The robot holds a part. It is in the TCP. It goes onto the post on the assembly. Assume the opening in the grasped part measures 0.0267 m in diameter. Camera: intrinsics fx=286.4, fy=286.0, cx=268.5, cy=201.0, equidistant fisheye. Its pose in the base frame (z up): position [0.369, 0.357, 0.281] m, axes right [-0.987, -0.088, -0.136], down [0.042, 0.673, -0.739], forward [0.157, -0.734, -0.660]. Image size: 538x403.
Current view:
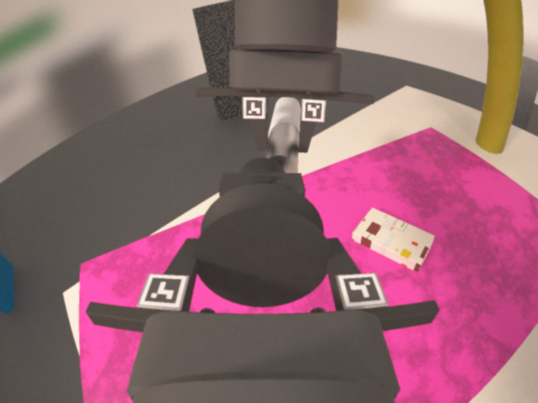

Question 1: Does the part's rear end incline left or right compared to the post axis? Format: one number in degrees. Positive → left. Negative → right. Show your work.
Leading end at [262, 179]
50 mm back along its center line: [262, 226]
If it were straight, that would be at [250, 234]
The difference has a component of 10.4 px right
At about 2.01 px/mm, that's 10.4 / 2.01 = 5.2 mm
Its rear end leans asin(5.2 / 50) = 6° that way, so its leading end points left
Answer: -6

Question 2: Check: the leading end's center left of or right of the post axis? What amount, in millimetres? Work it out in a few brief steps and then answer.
Leading end at [262, 179], post at [279, 171]
Gap along the axis ≈ 12.0 mm
Pushed straight on, it lands at [264, 169]
Its miss has a component of 15.5 px left
Scale that way ≈ 1.48 px/mm
Offset = 15.5 / 1.48 = 10.5 mm
Answer: left, 10.5 mm

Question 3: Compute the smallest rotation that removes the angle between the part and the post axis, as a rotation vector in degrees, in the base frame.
[-5, 1, -8]

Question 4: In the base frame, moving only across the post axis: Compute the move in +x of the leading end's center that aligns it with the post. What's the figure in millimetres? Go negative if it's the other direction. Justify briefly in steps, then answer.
Move right ≈ 10.5 mm, along [-0.96, 0.02, -0.27]
Move away from the camera ≈ -0.9 mm, along [0.27, 0.08, -0.96]
x: 10.5 × -0.96 + -0.9 × 0.27 = -10.3 mm
Answer: -10.3

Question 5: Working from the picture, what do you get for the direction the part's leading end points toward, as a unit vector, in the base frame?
[0.13, -0.98, -0.17]

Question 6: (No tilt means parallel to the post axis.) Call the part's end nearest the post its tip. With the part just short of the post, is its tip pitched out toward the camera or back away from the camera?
Back away from the camera

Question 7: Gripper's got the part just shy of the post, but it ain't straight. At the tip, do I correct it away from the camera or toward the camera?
Toward

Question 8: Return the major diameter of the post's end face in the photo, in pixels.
36 px

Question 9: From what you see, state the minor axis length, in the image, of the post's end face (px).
31 px

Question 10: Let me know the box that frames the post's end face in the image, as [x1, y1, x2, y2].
[261, 155, 297, 186]

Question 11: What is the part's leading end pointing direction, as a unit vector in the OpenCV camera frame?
[-0.02, -0.52, 0.85]

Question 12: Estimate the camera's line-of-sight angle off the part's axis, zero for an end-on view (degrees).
27°

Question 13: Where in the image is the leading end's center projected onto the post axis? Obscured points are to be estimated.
[278, 181]
